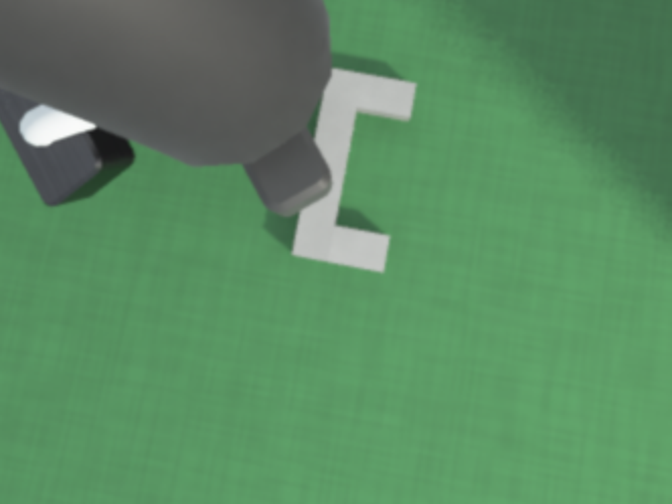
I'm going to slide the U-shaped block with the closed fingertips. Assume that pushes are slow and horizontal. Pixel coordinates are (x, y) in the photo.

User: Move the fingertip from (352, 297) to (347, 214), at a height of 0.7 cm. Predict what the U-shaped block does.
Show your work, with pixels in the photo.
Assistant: In the photo, it goes mostly up.
The center of mass is at (344, 166).
The push's line passes through the center of mass.
Pushing up, through the center of mass, slides it with almost no turn.
Answer: It slides along with almost no turn.
